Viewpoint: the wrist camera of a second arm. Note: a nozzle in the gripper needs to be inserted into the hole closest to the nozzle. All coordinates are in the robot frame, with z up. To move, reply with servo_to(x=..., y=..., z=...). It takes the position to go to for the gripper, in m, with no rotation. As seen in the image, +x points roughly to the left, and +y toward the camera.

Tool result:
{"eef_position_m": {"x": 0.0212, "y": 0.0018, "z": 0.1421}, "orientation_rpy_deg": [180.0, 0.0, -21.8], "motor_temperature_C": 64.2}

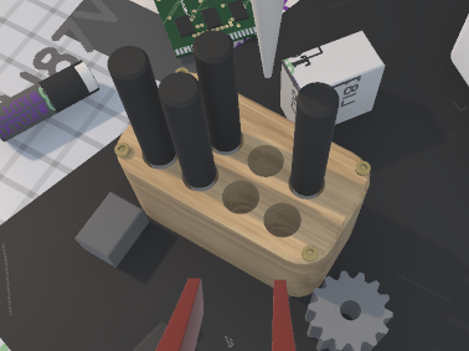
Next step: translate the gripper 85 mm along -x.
servo_to(x=-0.0638, y=0.0018, z=0.1421)

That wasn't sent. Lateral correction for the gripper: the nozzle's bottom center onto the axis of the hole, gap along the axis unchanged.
servo_to(x=0.0221, y=0.0015, z=0.1421)
